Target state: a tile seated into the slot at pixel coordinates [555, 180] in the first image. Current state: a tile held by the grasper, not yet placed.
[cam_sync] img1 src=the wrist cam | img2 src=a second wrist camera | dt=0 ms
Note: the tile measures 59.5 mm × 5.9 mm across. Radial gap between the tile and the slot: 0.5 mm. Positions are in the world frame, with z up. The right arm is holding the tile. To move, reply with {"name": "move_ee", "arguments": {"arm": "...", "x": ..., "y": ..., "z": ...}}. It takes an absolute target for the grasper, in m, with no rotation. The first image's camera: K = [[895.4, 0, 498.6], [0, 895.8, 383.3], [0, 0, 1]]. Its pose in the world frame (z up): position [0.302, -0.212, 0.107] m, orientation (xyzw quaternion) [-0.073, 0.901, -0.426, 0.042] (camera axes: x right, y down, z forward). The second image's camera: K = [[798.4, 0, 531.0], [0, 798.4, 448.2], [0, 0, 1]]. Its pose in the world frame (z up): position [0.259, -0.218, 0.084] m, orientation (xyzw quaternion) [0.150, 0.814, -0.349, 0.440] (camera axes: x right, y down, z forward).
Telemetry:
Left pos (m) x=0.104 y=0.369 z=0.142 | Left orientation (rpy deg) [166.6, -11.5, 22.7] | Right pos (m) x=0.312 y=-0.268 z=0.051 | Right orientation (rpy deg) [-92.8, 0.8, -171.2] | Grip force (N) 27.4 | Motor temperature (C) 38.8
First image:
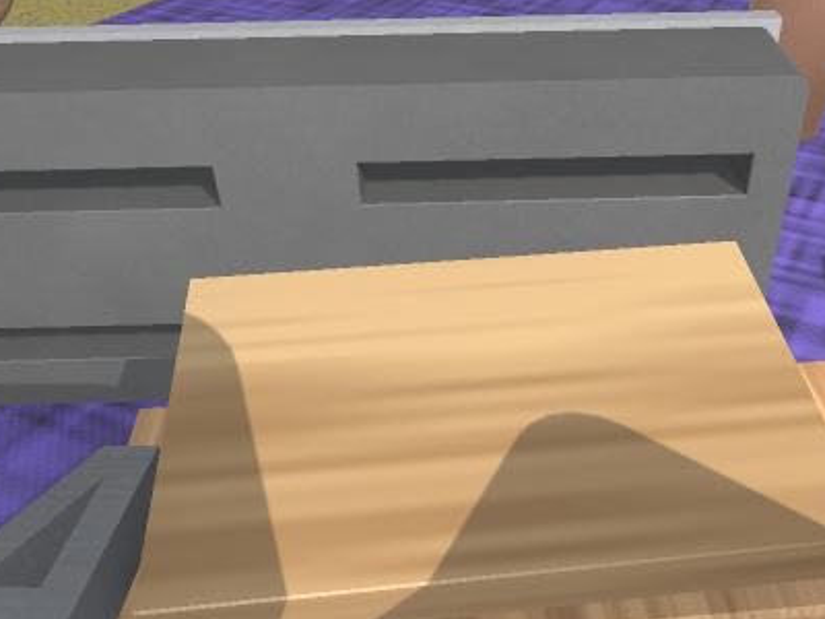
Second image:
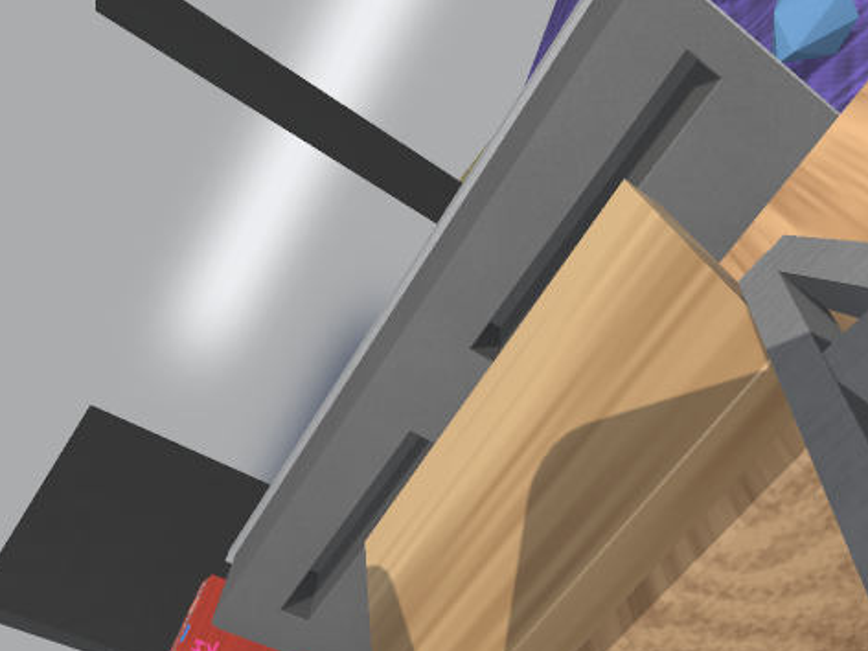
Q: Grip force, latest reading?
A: 27.4 N
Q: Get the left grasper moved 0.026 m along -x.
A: {"name": "move_ee", "arguments": {"arm": "left", "x": 0.078, "y": 0.369, "z": 0.142}}
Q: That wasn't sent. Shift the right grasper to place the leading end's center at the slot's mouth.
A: {"name": "move_ee", "arguments": {"arm": "right", "x": 0.308, "y": -0.312, "z": 0.042}}
